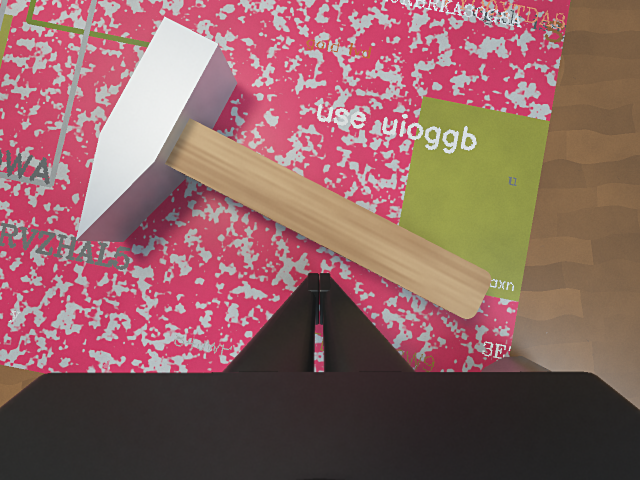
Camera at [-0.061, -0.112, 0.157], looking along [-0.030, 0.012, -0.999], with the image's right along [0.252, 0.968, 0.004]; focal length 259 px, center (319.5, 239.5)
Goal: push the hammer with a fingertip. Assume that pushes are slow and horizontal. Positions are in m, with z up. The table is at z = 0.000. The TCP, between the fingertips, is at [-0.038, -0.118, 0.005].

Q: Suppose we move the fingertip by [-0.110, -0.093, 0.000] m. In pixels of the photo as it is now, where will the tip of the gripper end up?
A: [120, 147]

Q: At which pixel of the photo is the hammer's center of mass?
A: [179, 136]

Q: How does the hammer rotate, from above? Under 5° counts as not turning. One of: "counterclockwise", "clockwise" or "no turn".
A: clockwise

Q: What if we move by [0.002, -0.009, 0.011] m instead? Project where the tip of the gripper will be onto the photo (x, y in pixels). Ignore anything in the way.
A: [304, 300]

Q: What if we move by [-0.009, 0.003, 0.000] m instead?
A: [319, 272]
